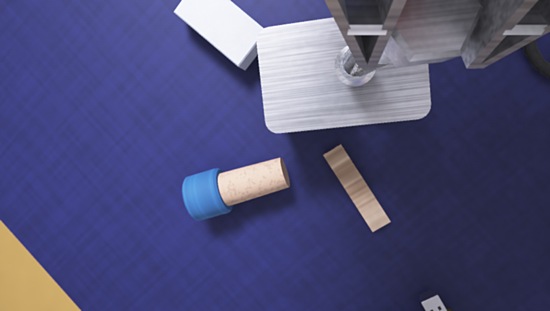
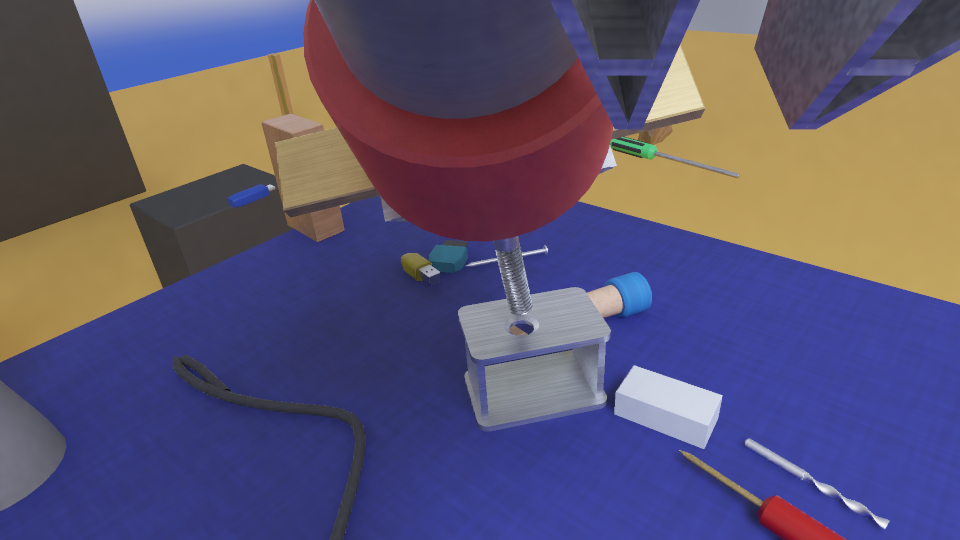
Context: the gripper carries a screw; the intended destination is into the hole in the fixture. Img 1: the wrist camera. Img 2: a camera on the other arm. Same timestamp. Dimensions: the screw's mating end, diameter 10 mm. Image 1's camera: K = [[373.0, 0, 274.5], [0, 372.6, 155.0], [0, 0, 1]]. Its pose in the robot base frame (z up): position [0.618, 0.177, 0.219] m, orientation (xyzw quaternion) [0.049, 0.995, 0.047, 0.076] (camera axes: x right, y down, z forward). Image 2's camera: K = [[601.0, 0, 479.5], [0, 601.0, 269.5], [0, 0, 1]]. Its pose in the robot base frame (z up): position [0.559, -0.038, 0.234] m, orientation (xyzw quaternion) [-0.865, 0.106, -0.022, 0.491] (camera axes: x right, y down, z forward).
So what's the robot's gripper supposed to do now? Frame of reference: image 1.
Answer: Tilt the screw's upper end 8° to the left, pivoting on its lower end. Then push it straight in.

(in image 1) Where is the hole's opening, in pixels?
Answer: (355, 65)

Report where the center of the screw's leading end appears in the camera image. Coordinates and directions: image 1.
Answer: (356, 62)

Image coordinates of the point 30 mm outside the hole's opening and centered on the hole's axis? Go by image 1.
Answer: (362, 49)

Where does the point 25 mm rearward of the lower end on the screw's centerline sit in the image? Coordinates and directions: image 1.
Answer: (377, 48)

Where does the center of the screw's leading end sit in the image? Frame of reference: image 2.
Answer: (521, 309)

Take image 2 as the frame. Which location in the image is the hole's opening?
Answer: (521, 325)

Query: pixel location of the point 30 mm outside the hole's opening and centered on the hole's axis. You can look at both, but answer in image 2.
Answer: (519, 263)

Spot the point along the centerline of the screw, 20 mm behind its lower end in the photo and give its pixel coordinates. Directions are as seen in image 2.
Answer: (512, 268)

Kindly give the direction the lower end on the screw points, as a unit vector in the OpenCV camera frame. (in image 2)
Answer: [0.21, 0.83, 0.52]

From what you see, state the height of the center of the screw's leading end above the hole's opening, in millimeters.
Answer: 8.1 mm

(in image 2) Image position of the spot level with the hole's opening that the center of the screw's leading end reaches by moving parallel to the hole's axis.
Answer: (521, 324)

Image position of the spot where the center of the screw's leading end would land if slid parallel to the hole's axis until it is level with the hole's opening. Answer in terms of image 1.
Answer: (354, 65)

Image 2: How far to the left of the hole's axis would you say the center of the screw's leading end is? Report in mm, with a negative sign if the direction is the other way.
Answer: -0.1

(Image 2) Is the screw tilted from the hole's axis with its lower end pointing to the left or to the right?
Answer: right

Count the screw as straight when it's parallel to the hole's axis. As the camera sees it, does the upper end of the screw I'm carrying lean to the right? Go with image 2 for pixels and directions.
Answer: No
